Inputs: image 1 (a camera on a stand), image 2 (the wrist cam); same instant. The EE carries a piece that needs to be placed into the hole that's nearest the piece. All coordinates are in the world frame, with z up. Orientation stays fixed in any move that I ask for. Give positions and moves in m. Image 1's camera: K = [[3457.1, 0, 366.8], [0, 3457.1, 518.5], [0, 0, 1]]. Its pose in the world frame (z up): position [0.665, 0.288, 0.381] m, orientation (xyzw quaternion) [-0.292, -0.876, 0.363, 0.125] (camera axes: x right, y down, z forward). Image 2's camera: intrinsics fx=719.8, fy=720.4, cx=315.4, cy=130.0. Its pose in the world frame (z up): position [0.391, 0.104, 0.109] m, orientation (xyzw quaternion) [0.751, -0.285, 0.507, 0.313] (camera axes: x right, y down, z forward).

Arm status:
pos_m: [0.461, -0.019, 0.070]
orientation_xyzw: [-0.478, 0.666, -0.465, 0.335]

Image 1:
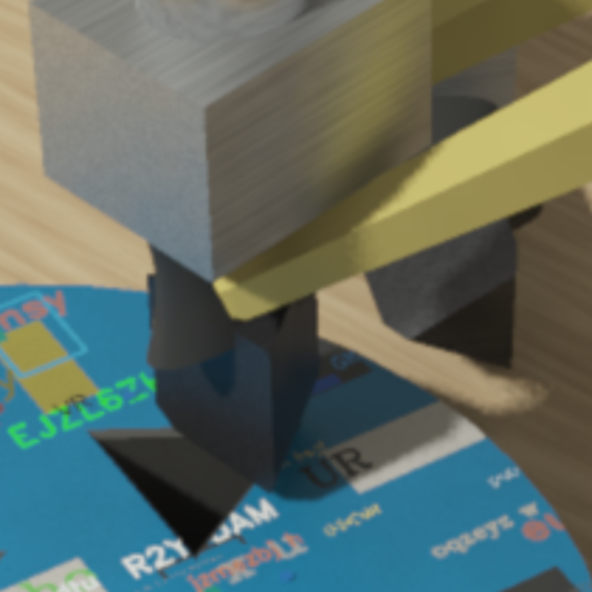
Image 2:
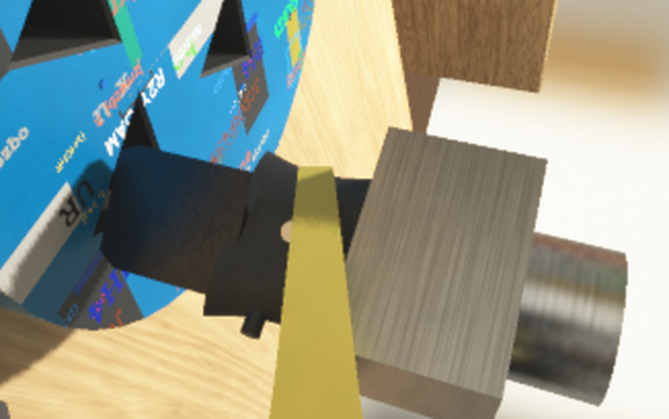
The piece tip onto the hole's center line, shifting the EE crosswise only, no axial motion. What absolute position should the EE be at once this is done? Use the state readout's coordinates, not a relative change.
[0.470, -0.021, 0.070]
